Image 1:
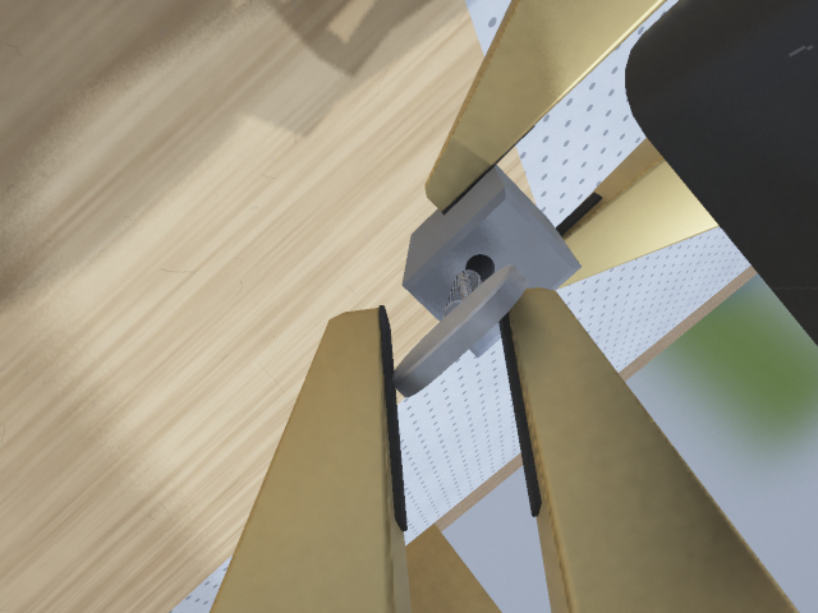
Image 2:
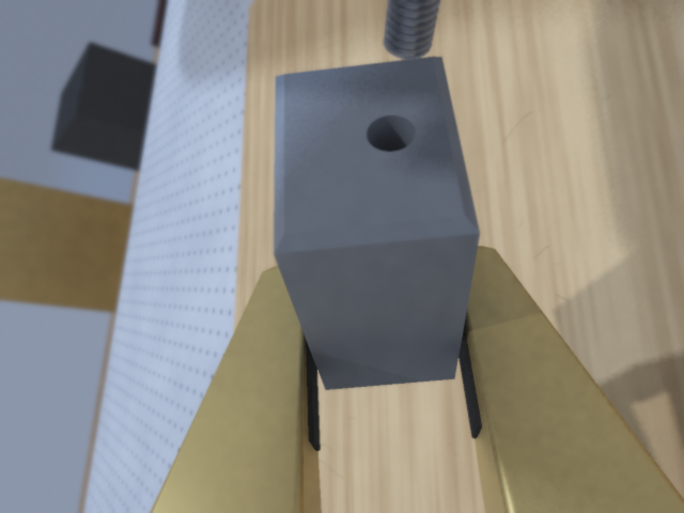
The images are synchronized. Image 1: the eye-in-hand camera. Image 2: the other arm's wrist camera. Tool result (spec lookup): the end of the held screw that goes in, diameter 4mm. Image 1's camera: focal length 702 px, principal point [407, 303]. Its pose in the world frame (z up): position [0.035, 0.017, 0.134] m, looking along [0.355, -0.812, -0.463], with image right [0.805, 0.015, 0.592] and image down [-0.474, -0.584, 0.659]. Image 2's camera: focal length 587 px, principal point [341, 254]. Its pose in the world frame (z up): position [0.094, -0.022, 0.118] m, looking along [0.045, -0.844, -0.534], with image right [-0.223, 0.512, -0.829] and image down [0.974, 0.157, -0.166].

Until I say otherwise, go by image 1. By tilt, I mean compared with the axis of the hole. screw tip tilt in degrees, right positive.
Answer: 3
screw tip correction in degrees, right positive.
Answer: -3
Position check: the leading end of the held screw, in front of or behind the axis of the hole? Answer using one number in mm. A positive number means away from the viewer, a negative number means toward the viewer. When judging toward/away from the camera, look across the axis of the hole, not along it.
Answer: -0.7
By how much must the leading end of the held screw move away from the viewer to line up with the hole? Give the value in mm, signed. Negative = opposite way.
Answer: 0.7
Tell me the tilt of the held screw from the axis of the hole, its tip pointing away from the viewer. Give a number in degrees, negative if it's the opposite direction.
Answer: 7
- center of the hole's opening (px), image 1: [480, 268]
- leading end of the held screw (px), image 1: [468, 282]
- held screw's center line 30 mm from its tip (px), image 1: [455, 337]
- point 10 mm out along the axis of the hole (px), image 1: [483, 288]
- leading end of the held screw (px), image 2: [407, 44]
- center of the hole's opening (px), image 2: [390, 133]
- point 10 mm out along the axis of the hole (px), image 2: [386, 42]
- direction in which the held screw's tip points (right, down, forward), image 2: [-0.03, 0.51, 0.86]
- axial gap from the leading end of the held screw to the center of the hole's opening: 8.6 mm
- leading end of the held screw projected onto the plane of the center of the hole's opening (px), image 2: [407, 120]
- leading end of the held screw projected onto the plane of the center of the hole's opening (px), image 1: [466, 266]
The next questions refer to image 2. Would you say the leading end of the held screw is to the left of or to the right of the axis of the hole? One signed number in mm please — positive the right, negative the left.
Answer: 1.6
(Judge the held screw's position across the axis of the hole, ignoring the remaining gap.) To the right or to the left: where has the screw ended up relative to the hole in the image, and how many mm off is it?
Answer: To the right, 1.6 mm
